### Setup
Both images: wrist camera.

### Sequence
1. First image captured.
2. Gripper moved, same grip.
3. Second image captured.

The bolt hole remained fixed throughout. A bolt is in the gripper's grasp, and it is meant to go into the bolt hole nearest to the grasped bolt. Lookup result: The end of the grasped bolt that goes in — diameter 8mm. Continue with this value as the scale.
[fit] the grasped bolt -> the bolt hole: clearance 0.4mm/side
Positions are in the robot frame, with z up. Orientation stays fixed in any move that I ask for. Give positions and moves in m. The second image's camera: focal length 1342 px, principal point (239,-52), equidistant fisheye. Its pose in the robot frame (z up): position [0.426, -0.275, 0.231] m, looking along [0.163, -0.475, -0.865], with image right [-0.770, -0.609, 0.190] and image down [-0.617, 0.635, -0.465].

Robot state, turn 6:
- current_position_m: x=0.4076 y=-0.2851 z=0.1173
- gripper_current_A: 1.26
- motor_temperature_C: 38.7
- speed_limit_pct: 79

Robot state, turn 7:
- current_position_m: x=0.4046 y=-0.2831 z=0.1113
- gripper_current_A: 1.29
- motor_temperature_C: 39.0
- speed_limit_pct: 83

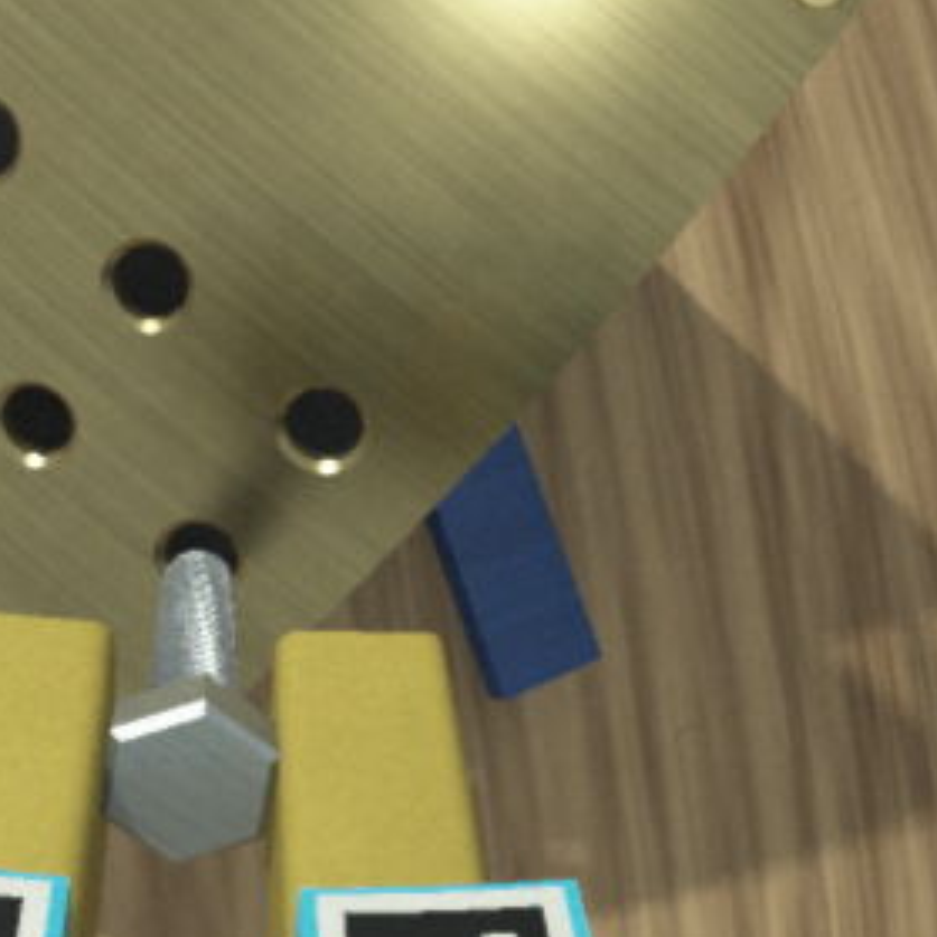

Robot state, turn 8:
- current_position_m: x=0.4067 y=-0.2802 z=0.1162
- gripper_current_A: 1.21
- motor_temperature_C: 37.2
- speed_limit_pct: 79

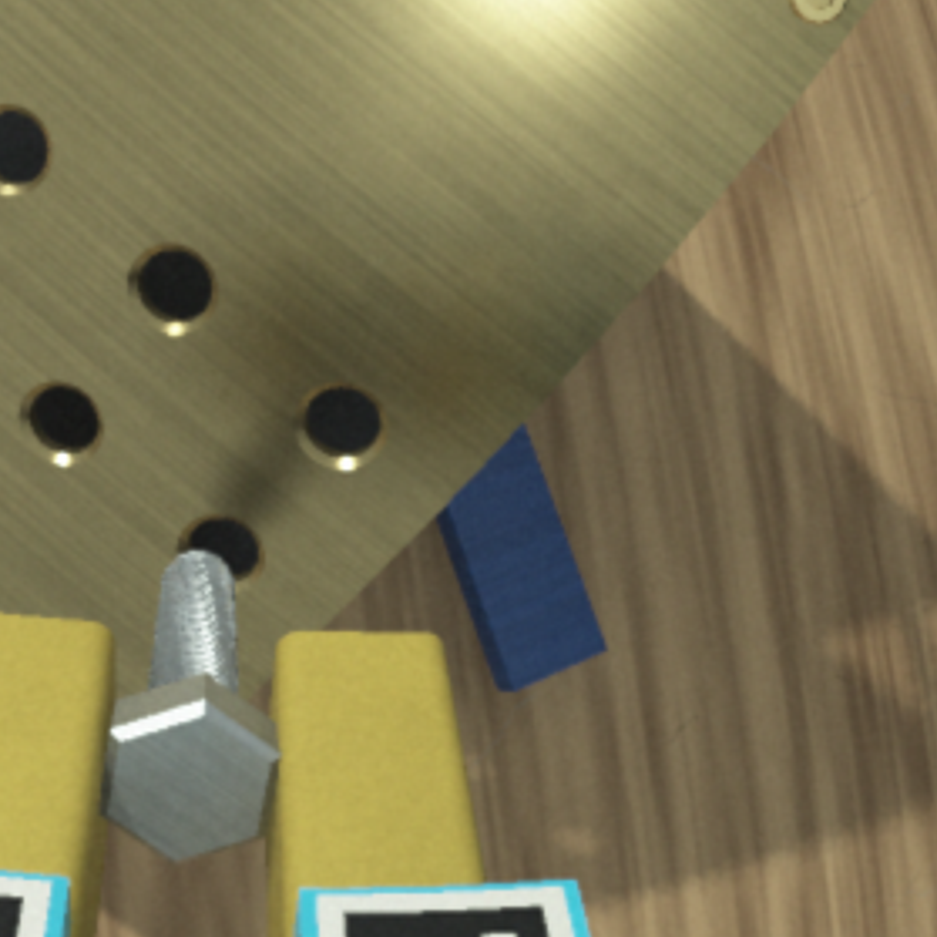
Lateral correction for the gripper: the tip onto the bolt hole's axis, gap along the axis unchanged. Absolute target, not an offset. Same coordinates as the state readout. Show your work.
Now at x=0.4067 y=-0.2802 z=0.1162
Move by x=-0.0009 y=0.0008 z=-0.0006
x: 0.4067 - 0.0009 = 0.4058
y: -0.2802 + 0.0008 = -0.2794
z: 0.1162 - 0.0006 = 0.1156
So: x=0.4058 y=-0.2794 z=0.1156
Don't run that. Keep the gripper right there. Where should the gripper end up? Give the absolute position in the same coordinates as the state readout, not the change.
x=0.4067 y=-0.2802 z=0.1162
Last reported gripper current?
1.21 A
